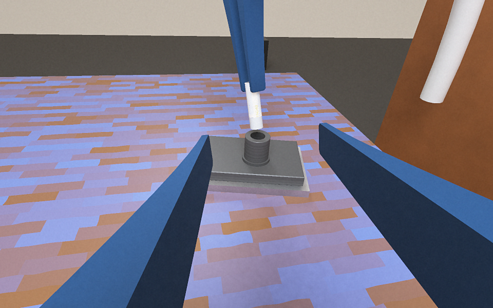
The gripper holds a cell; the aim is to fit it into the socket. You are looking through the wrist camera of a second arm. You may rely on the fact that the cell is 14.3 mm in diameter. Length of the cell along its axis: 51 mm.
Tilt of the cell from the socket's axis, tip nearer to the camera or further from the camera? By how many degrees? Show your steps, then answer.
If it were straight, the cell would be seen about 61° from end-on
It's seen about 75° from end-on
Its rear end leans 75 - 61 = 14° further from the camera, so its tip points nearer to the camera
Answer: 14° nearer
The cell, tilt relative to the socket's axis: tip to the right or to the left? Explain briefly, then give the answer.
Tip at [256, 128]
30 mm back along its center line: [253, 101]
If it were straight, that would be at [258, 102]
The difference has a component of 5.3 px to the left
At about 0.95 px/mm, that's 5.3 / 0.95 = 5.6 mm
Its rear end leans asin(5.6 / 30) = 11° that way, so its tip points to the right
Answer: Right
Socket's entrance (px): [257, 135]
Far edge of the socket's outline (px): [258, 132]
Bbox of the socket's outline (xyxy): [250, 132, 265, 139]
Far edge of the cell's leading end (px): [257, 126]
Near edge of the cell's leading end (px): [256, 129]
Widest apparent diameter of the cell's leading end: 13 px
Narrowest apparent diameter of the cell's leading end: 3 px
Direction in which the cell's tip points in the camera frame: [0.12, 0.93, 0.35]
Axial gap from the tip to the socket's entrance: 10.5 mm
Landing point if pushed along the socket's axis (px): [256, 136]
